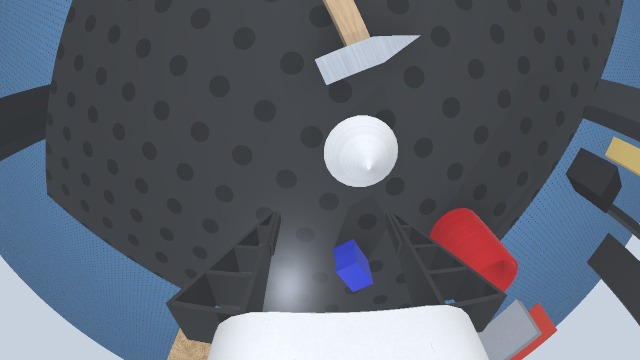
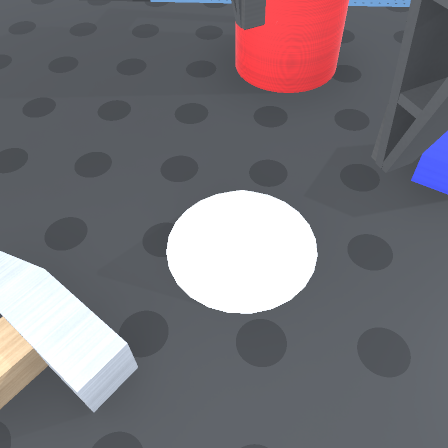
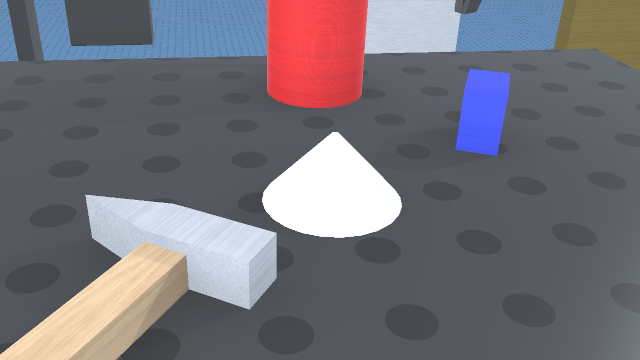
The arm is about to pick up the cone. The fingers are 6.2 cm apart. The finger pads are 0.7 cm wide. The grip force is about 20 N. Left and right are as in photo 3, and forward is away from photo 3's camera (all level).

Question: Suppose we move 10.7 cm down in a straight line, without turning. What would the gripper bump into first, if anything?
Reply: The cone
